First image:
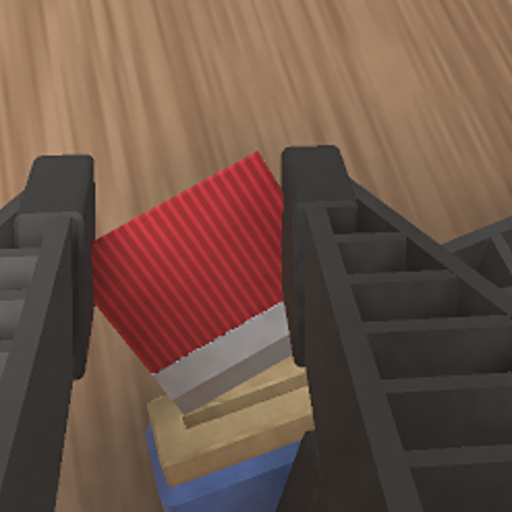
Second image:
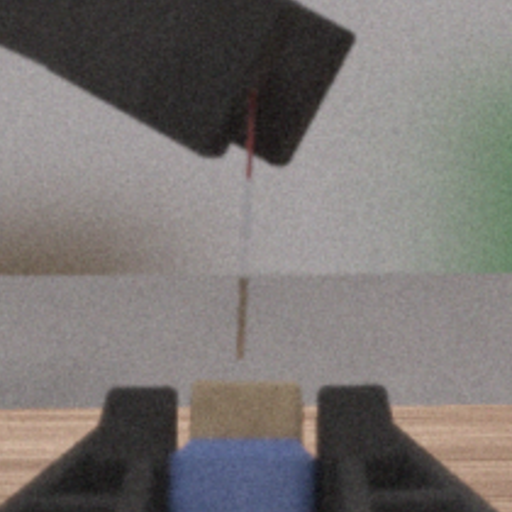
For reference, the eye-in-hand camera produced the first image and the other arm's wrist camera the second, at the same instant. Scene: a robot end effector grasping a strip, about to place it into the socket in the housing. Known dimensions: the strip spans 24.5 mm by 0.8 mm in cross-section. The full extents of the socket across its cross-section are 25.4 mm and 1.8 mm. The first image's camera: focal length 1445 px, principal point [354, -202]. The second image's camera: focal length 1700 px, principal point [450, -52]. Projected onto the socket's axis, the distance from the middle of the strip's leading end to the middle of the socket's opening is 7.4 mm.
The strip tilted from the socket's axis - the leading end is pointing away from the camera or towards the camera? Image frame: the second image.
Towards
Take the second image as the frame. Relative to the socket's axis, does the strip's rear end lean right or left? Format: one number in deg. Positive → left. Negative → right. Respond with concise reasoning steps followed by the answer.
Leading end at [241, 320]
20 mm back along its center line: [250, 139]
If it were straight, that would be at [250, 125]
The difference has a component of 1.0 px right
At about 9.56 px/mm, that's 1.0 / 9.56 = 0.1 mm
Its rear end leans asin(0.1 / 20) = 0° that way
So: 0
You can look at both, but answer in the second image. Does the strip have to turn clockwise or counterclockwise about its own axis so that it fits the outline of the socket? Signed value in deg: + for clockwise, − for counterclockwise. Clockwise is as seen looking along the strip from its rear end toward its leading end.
+3
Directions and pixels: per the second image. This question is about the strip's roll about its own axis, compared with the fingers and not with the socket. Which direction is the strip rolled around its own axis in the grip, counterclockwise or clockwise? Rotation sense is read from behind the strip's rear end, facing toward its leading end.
Counterclockwise
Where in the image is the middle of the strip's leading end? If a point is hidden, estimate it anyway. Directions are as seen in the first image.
[271, 363]
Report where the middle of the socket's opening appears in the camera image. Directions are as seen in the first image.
[278, 387]
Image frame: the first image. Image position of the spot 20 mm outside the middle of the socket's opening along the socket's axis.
[253, 291]
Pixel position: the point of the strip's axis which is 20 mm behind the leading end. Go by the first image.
[210, 277]
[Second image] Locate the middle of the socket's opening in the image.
[253, 396]
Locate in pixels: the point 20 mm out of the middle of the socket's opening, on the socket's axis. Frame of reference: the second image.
[261, 195]
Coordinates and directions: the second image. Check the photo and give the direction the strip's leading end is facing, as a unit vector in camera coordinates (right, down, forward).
[0.02, 0.85, -0.52]
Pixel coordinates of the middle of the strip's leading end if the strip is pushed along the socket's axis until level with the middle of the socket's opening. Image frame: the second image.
[238, 396]
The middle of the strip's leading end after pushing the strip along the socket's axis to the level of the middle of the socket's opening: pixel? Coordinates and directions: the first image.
[280, 397]
